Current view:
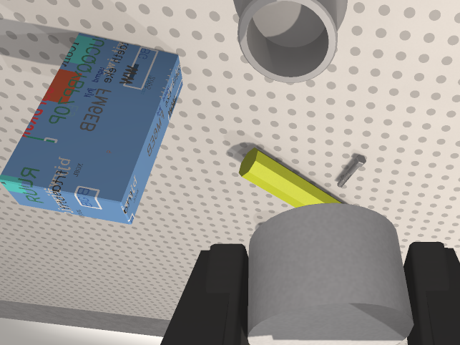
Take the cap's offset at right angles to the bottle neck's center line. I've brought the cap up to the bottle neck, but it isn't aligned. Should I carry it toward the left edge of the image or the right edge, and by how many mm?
The left edge, 10 mm
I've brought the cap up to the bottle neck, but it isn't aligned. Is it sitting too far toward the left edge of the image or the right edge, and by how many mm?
The right edge, 10 mm
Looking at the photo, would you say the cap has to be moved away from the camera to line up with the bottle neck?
No
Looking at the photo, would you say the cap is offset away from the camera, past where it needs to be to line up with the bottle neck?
Yes
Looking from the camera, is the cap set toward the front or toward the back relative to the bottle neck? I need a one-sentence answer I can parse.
It is set toward the back.
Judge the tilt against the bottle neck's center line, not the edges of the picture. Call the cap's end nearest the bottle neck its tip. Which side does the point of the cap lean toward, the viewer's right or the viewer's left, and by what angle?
The viewer's left, 4°
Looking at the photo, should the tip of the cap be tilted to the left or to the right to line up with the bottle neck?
To the right.
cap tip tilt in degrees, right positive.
-4
